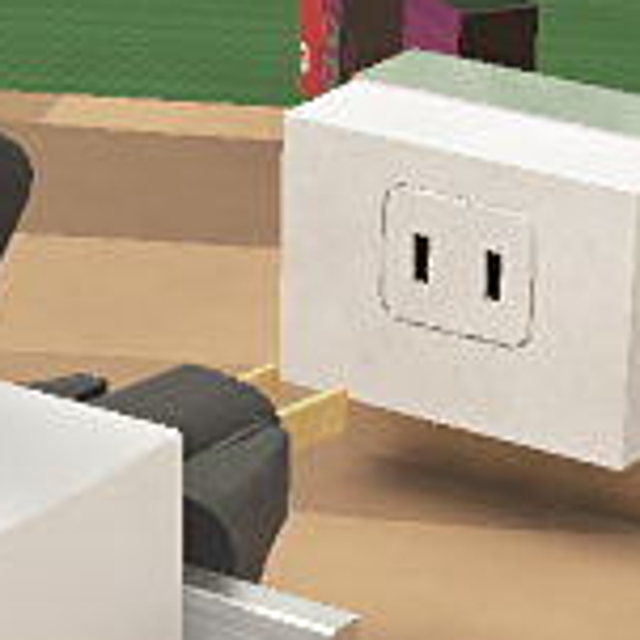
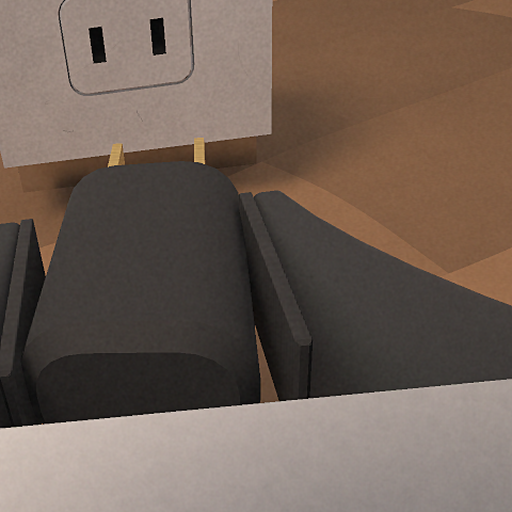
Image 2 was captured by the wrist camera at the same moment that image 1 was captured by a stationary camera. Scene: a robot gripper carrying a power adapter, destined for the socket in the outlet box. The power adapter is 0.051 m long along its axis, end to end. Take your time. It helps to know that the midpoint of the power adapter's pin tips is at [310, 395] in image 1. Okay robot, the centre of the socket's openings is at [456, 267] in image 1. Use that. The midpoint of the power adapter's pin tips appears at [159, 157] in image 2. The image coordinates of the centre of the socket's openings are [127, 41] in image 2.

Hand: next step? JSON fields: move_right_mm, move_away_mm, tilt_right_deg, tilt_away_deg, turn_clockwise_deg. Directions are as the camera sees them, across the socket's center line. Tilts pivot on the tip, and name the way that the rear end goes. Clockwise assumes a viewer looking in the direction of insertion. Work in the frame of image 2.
{"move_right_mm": -1.9, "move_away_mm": -6.2, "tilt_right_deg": 7, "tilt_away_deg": 1, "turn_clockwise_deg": 0}
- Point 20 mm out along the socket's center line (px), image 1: [384, 305]
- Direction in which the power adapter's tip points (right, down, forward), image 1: [0.69, -0.34, 0.64]
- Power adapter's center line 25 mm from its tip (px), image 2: [151, 247]
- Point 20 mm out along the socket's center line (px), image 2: [132, 73]
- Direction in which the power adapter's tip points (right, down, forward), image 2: [0.13, -0.55, 0.82]
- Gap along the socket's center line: 42.8 mm
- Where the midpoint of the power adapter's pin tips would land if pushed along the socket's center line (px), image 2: [141, 67]
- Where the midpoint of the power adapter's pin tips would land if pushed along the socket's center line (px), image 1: [468, 308]
